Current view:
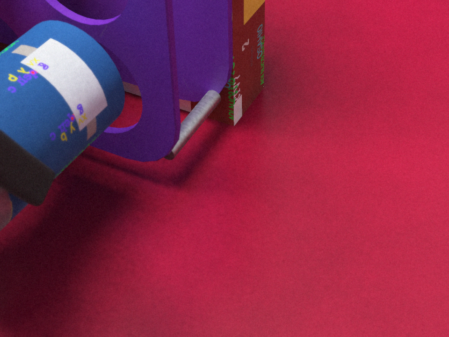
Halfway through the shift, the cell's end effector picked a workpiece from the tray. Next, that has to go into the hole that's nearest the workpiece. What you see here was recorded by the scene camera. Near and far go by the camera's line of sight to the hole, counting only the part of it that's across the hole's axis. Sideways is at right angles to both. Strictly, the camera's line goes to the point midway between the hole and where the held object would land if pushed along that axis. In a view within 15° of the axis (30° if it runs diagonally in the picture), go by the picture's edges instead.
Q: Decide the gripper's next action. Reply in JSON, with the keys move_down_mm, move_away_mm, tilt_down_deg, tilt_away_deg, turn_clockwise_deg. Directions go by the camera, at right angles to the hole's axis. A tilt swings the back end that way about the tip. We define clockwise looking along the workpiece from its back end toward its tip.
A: {"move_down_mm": 5.2, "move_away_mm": 5.6, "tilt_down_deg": 2, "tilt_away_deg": -1, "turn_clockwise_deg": 0}
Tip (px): (75, 73)
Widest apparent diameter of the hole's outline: 121 px
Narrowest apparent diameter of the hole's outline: 73 px
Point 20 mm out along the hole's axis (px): (49, 126)
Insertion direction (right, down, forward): [0.46, -0.62, 0.64]
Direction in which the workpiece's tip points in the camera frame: [0.50, -0.59, 0.64]
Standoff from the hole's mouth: 5.5 mm
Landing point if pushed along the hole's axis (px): (86, 62)
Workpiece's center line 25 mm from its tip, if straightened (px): (19, 127)
